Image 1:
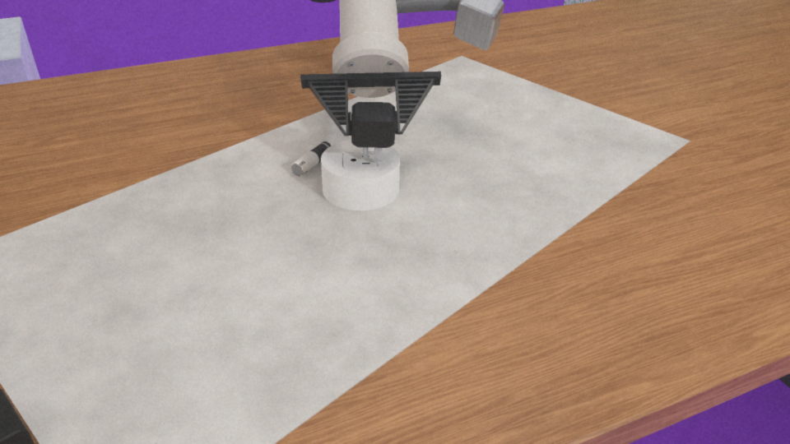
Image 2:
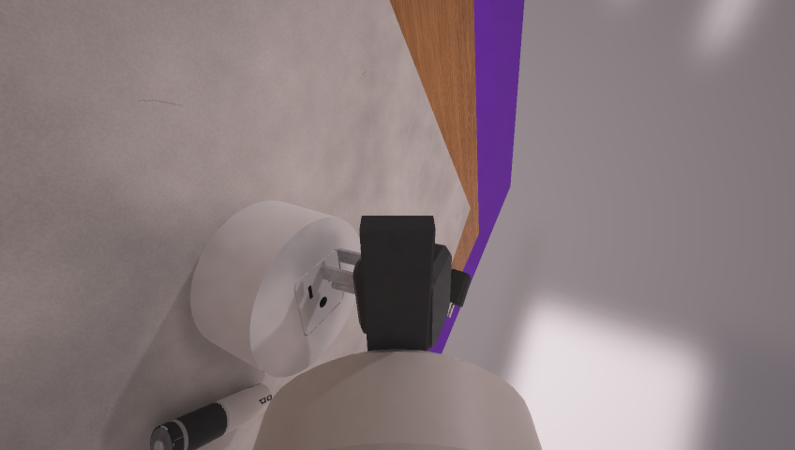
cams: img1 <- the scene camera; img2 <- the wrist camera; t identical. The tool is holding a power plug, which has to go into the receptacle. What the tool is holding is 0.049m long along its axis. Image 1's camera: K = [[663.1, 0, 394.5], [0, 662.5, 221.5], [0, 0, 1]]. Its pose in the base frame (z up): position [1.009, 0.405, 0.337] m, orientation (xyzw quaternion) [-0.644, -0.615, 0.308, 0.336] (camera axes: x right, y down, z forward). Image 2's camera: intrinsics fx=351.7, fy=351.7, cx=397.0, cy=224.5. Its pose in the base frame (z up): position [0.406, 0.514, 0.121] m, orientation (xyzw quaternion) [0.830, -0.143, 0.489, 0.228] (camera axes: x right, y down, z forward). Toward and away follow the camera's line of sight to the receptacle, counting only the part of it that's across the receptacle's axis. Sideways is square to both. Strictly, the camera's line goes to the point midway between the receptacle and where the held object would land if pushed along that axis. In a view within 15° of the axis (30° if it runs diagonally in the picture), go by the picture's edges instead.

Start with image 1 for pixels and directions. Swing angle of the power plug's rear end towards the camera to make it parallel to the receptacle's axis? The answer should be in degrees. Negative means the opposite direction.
-5.7
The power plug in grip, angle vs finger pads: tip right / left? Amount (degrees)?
left, 2.7°
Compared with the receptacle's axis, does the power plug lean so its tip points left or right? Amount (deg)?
left, 1.9°
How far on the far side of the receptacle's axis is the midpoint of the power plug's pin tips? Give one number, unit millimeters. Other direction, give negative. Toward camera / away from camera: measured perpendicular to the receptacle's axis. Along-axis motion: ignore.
-3.1
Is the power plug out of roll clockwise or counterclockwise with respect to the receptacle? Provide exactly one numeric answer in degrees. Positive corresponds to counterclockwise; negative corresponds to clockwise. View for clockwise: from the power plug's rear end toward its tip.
0.0
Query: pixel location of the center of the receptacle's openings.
[360, 159]
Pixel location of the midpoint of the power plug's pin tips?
[372, 157]
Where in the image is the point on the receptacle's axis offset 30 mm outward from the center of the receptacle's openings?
[359, 130]
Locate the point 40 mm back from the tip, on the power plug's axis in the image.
[373, 118]
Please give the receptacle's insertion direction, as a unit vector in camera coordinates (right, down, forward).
[-0.02, 0.81, 0.58]
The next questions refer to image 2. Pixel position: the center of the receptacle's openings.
[321, 292]
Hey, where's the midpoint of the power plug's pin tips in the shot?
[331, 272]
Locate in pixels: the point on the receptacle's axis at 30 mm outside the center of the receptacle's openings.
[379, 315]
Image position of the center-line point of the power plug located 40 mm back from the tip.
[419, 294]
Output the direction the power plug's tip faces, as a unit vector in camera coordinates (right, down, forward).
[-0.92, -0.17, 0.36]
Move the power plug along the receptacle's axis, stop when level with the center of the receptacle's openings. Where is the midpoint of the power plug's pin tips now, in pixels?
[323, 269]
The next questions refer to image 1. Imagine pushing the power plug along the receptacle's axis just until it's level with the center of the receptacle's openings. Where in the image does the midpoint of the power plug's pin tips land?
[372, 161]
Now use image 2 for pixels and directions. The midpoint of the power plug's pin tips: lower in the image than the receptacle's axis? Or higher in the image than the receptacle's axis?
higher
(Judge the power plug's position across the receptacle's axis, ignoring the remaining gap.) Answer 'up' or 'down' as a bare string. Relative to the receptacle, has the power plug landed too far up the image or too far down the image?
up
